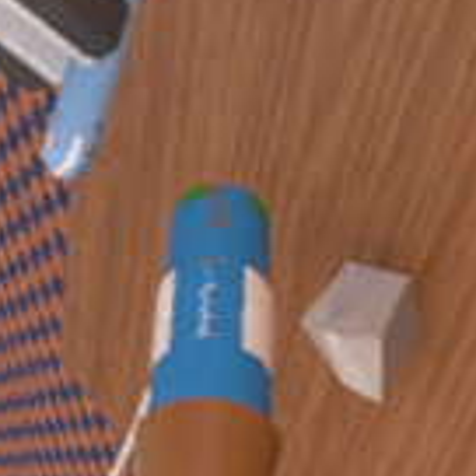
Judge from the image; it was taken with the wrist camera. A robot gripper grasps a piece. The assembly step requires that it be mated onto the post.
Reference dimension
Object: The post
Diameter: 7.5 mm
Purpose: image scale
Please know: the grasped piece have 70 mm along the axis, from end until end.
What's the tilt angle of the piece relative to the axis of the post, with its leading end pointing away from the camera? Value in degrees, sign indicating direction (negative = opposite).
+25
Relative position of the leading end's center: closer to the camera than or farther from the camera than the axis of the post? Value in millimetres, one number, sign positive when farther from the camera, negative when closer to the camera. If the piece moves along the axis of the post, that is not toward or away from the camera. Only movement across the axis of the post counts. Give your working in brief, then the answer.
Leading end at [220, 221], post at [64, 172]
Gap along the axis ≈ 5.4 mm
Pushed straight on, it lands at [229, 186]
Its miss has a component of 41.0 px closer to the camera
Scale that way ≈ 3.19 px/mm
Offset = 41.0 / 3.19 = 12.9 mm
So: -12.9
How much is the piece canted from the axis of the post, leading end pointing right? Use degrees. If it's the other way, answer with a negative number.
-6
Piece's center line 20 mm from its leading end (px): [214, 330]
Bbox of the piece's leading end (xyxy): [170, 180, 269, 258]
